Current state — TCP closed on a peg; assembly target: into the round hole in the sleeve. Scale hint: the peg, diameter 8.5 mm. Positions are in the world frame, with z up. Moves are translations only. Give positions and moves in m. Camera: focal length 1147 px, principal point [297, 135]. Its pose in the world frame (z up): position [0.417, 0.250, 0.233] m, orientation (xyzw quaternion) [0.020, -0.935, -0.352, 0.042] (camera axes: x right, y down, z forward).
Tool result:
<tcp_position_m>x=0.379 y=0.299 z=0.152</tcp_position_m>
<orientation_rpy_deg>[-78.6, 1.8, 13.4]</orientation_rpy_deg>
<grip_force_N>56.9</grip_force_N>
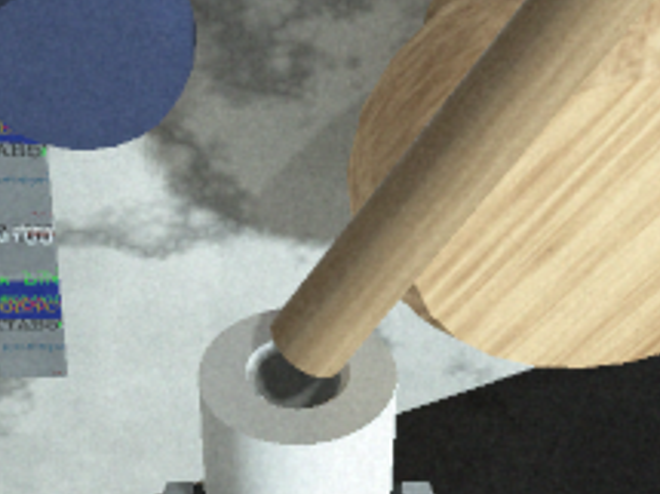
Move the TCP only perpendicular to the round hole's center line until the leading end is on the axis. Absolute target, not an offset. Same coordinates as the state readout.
x=0.380 y=0.299 z=0.153

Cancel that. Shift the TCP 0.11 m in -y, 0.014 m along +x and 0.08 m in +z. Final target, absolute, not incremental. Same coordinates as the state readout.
x=0.393 y=0.189 z=0.232
